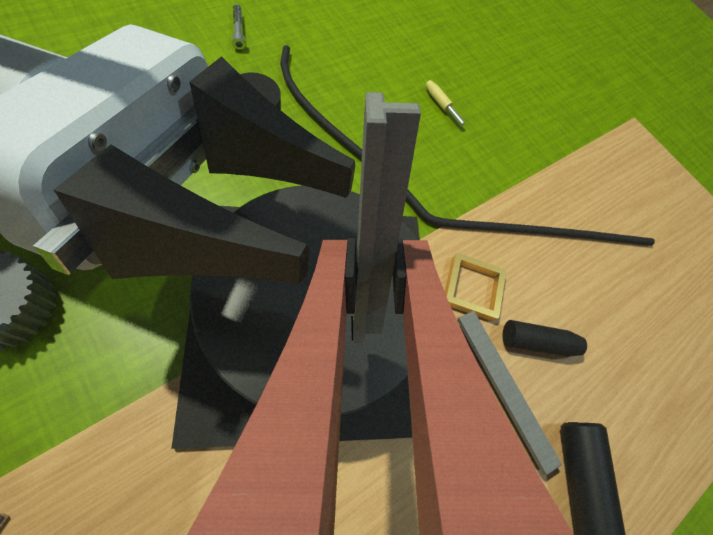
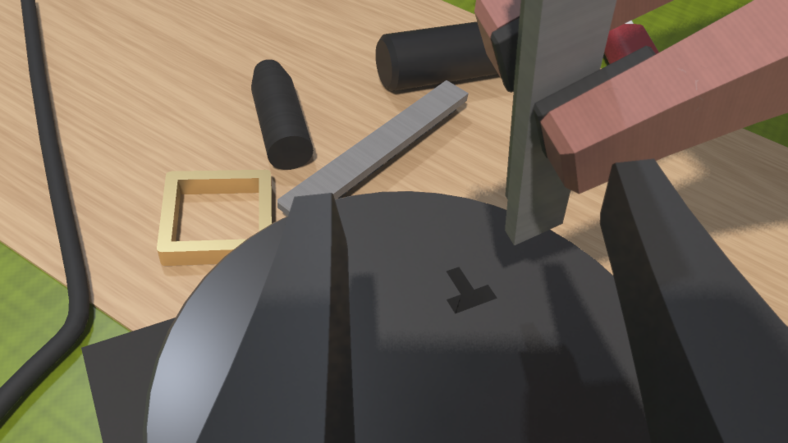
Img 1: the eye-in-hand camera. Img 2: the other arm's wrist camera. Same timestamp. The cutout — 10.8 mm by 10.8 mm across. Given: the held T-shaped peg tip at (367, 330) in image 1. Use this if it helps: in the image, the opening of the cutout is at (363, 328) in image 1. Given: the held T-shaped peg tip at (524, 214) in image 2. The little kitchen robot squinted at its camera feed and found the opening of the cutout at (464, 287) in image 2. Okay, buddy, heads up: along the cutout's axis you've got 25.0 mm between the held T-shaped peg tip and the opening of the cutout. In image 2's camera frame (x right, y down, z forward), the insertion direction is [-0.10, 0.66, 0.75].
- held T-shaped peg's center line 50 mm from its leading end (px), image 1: (378, 239)
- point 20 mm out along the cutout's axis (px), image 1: (372, 316)
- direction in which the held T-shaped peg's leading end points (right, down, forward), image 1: [-0.05, 0.62, 0.79]
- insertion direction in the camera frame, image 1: [-0.17, 0.38, 0.91]
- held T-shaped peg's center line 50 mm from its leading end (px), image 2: (549, 32)
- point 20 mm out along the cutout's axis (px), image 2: (481, 229)
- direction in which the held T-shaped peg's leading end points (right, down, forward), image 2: [0.10, 0.48, 0.87]
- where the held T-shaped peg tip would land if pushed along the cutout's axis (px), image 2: (497, 288)
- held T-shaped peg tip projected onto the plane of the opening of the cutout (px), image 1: (356, 344)
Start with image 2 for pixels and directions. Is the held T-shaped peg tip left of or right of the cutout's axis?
right
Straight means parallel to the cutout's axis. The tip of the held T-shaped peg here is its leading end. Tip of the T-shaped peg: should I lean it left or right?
Left.
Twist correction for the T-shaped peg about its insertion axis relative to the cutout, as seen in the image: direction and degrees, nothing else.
counterclockwise 2°
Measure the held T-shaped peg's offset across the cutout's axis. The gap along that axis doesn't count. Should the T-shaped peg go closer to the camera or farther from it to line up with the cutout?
Closer
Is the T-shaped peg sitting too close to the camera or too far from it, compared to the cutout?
Too far
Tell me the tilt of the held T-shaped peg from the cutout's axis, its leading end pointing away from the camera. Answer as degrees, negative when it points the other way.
16
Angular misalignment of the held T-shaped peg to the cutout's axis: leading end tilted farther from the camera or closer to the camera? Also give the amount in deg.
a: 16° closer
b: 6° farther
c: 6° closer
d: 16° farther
d
